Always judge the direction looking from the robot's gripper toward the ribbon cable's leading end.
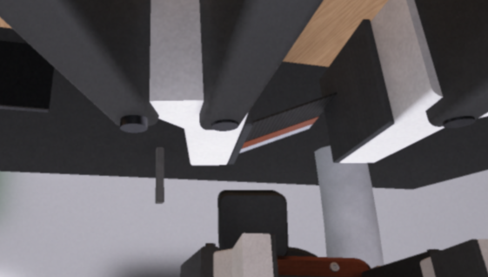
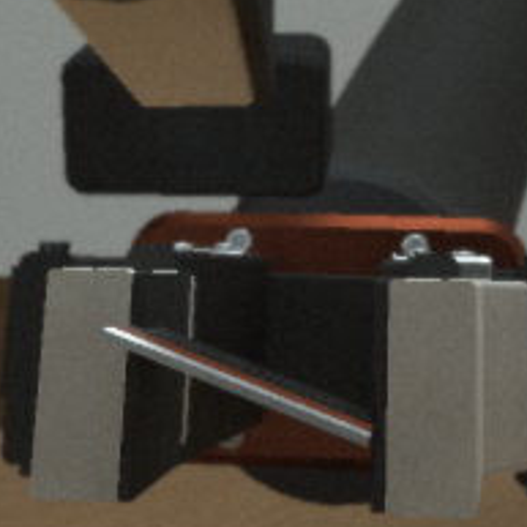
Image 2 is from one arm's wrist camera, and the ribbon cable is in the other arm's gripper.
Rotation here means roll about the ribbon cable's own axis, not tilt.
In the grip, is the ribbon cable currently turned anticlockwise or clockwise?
Anticlockwise
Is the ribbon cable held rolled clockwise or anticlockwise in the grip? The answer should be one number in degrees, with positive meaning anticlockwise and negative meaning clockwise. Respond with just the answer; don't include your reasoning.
19
